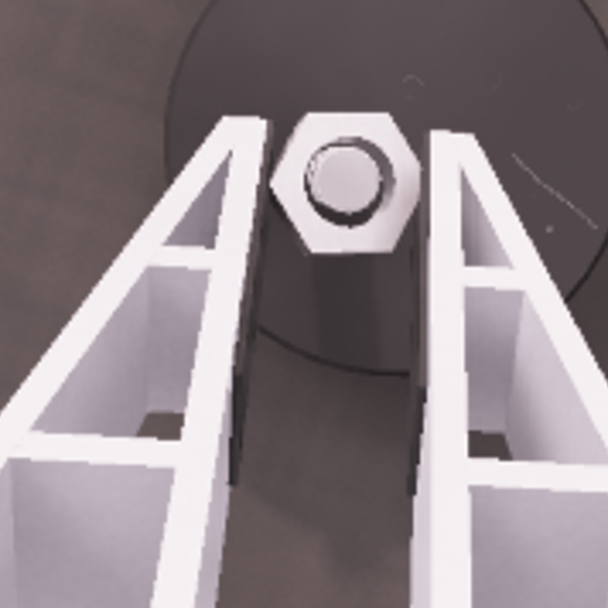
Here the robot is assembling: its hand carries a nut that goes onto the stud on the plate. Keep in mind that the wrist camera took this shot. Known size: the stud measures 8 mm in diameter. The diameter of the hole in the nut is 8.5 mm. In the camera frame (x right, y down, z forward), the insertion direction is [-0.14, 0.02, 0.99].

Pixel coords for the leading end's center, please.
(339, 186)

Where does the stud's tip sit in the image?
(347, 180)

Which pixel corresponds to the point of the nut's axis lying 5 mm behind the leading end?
(347, 183)

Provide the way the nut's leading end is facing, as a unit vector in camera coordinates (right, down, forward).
[-0.22, 0.11, 0.97]

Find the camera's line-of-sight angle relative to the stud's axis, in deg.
4°

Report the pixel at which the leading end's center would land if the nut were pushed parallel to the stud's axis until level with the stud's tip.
(314, 178)

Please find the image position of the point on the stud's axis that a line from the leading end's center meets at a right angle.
(380, 189)

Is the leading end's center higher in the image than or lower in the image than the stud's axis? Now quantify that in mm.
higher, 0.2 mm
